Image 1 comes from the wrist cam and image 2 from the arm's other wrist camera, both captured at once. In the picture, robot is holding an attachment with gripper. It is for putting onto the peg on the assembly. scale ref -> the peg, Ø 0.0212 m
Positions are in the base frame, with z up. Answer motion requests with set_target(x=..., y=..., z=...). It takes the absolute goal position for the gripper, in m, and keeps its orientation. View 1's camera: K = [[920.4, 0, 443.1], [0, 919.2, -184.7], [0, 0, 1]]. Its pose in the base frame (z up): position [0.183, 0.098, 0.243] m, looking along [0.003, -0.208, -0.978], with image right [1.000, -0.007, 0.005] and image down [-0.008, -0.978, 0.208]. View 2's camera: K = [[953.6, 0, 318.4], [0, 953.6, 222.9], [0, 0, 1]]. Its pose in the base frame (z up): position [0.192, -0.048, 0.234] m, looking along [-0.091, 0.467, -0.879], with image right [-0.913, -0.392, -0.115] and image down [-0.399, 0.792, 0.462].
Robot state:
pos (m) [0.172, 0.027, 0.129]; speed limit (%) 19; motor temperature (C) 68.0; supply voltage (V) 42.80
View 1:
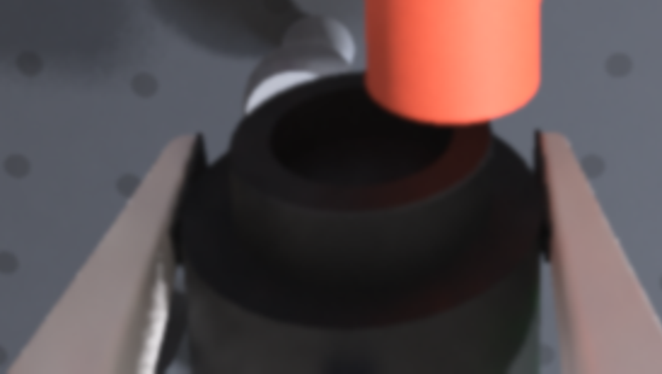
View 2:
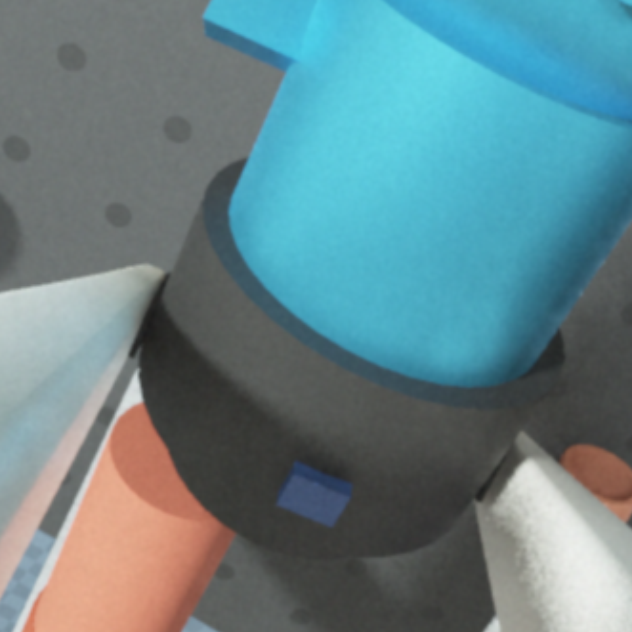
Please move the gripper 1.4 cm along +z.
set_target(x=0.172, y=0.027, z=0.143)
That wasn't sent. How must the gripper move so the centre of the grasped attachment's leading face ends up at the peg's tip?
set_target(x=0.183, y=0.034, z=0.128)
